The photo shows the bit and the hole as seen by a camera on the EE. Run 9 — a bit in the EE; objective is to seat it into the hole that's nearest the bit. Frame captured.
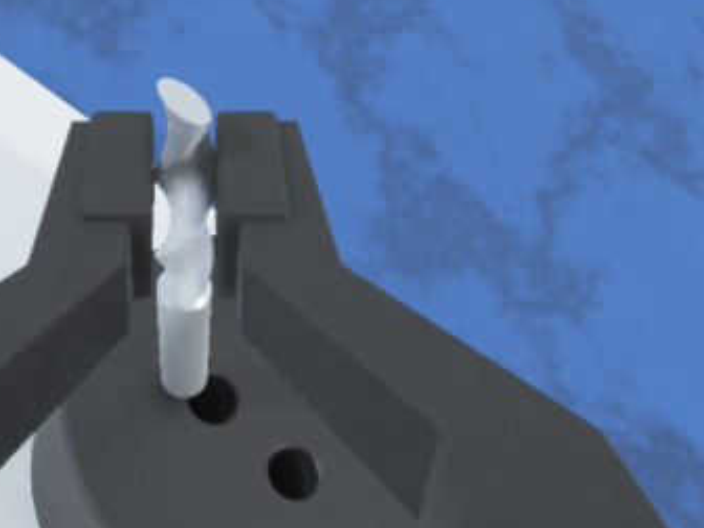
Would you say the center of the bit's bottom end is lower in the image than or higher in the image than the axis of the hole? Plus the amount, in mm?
higher, 1.7 mm

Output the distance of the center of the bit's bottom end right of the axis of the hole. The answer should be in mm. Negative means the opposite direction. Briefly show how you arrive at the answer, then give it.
Lower end at (184, 377), hole at (213, 398)
Gap along the axis ≈ 3.1 mm
Pushed straight in, it lands at (179, 384)
Its miss has a component of 34.4 px left
Scale that way ≈ 5.91 px/mm
Offset = 34.4 / 5.91 = 5.8 mm
Final answer: -5.8

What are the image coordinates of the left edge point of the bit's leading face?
(166, 377)

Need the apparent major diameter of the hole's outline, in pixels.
53 px

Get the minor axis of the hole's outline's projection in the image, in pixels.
47 px

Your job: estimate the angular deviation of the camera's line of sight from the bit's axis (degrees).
22°

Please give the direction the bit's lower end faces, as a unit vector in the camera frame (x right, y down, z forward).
[0.00, 0.54, 0.84]
